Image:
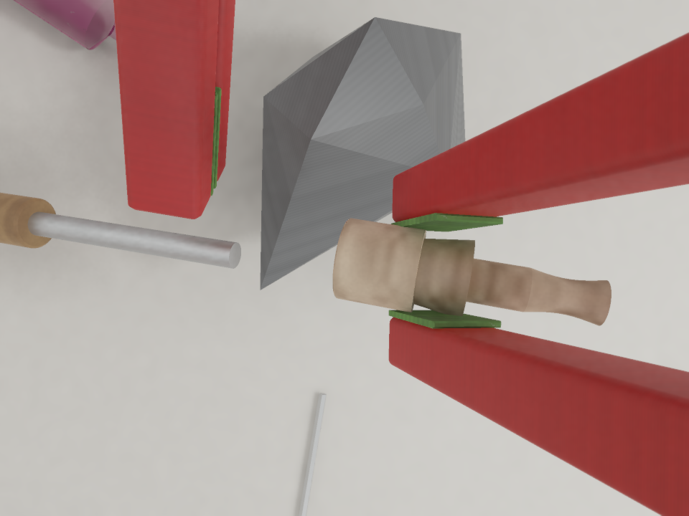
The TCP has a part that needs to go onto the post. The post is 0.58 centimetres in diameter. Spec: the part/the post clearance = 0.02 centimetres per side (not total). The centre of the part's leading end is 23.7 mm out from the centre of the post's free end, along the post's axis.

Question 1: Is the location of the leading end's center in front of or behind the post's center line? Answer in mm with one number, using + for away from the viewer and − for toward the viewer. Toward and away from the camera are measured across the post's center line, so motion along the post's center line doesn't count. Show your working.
Leading end at (343, 258), post at (235, 255)
Gap along the axis ≈ 23.7 mm
Pushed straight on, it lands at (240, 242)
Its miss has a component of 2.9 px away from the viewer
Scale that way ≈ 2.0 px/mm
Offset = 2.9 / 2.0 = 1.4 mm
So: 1.4
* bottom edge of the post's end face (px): (233, 268)
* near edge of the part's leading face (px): (334, 256)
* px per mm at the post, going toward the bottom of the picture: 4.6
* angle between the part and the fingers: 63°
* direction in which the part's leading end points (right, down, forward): [-0.97, -0.17, 0.20]
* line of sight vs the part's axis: 78°
